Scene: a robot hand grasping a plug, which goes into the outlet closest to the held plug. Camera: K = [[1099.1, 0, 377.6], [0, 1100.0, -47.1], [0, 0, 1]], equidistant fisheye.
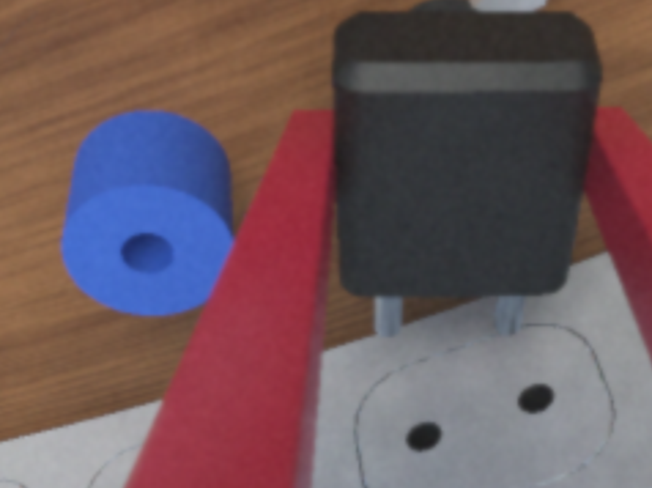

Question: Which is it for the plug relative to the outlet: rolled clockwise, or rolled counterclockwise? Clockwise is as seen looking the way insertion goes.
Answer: Clockwise
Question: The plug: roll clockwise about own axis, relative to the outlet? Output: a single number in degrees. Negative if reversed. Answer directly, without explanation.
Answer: 9
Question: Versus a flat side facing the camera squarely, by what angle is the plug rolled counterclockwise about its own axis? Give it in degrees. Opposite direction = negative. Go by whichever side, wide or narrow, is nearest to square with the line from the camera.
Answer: 6
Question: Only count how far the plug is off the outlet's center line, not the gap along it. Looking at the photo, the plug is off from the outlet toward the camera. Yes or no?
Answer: No
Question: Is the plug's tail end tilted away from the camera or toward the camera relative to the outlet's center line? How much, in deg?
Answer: Toward, 10 deg
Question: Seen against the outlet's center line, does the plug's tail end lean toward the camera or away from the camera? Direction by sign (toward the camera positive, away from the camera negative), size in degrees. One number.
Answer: 10
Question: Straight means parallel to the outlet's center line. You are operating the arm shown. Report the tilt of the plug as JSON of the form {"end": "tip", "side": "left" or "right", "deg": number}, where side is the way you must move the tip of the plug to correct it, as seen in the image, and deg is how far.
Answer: {"end": "tip", "side": "right", "deg": 17}
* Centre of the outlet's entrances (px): x=479, y=418
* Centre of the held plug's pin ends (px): x=447, y=327
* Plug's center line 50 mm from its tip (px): x=464, y=91
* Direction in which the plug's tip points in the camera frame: [0.00, 0.83, 0.55]
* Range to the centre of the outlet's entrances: 18.1 cm
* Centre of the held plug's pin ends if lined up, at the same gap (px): x=458, y=371
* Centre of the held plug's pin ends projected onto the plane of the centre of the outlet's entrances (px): x=469, y=375
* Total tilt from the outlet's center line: 19 deg
